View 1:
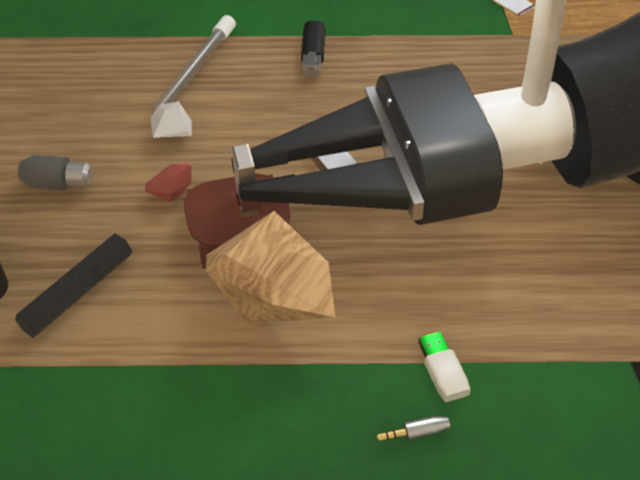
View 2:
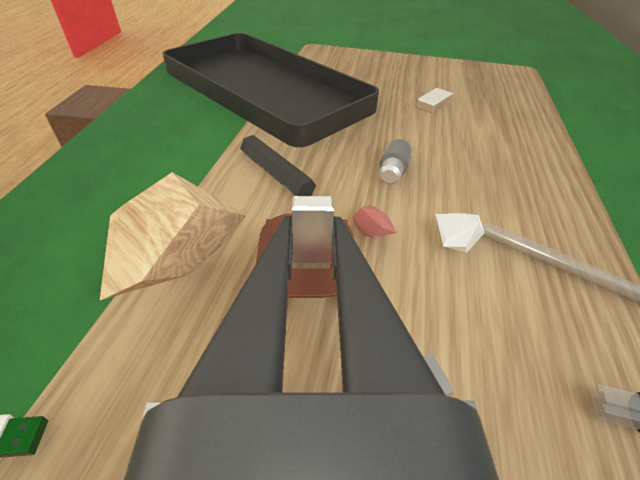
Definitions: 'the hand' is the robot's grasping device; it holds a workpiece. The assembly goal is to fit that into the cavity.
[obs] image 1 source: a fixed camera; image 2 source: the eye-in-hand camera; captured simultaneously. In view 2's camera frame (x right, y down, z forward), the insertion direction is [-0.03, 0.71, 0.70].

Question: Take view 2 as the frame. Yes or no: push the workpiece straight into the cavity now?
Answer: Yes. It's lined up and straight, so push it straight in.

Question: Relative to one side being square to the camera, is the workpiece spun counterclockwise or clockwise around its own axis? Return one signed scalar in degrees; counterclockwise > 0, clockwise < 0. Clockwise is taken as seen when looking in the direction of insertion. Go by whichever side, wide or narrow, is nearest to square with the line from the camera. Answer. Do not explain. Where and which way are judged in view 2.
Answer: 1
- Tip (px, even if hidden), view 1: [247, 200]
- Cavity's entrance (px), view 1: [247, 202]
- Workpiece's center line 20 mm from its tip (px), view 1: [244, 174]
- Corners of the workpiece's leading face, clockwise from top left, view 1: [238, 191], [250, 189], [256, 209], [243, 211]
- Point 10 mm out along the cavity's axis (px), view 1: [246, 189]
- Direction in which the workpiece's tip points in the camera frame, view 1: [0.00, 0.65, 0.76]
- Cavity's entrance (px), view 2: [311, 259]
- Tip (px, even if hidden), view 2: [311, 257]
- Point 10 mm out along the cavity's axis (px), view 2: [311, 244]
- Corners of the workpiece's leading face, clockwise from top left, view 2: [296, 252], [327, 252], [328, 263], [295, 262]
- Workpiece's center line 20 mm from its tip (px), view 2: [312, 226]
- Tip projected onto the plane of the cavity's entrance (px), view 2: [311, 259]
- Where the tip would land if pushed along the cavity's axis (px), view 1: [247, 202]

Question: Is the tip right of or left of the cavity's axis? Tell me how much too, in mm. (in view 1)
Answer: 0.0 mm
